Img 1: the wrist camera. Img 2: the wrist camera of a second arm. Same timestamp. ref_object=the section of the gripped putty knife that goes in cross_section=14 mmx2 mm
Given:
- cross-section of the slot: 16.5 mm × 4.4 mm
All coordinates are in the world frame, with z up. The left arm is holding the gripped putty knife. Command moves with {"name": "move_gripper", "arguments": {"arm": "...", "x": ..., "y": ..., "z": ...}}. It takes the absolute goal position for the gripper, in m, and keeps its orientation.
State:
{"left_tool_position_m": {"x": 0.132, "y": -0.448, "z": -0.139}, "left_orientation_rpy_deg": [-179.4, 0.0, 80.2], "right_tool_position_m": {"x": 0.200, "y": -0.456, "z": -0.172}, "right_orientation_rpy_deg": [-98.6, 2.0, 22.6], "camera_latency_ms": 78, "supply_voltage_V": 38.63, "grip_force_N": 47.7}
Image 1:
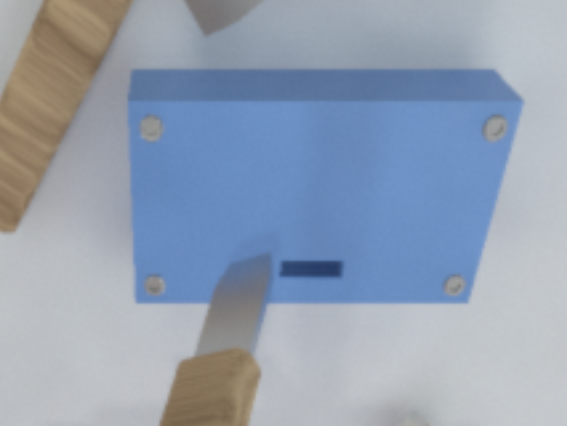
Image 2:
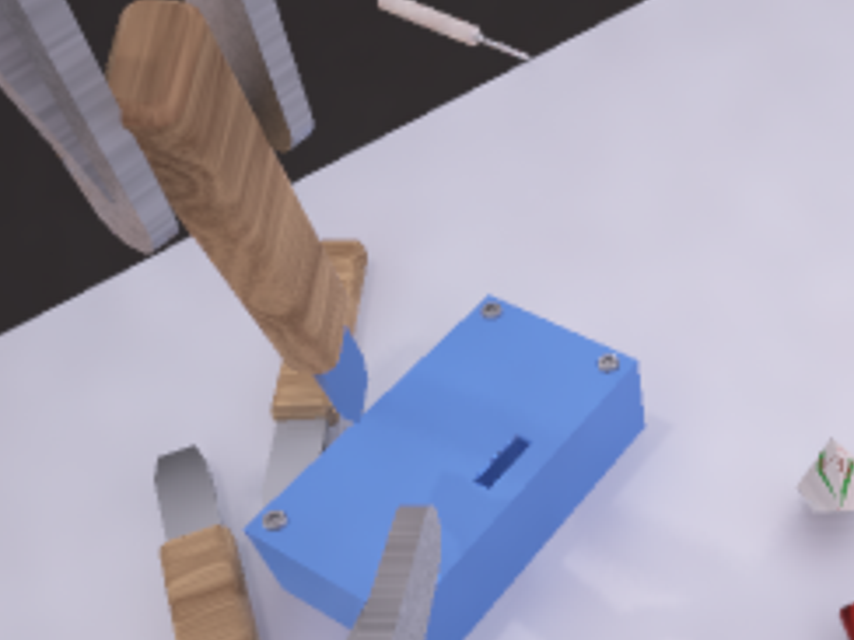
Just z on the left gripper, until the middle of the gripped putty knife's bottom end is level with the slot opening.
{"name": "move_gripper", "arguments": {"arm": "left", "x": 0.132, "y": -0.448, "z": -0.169}}
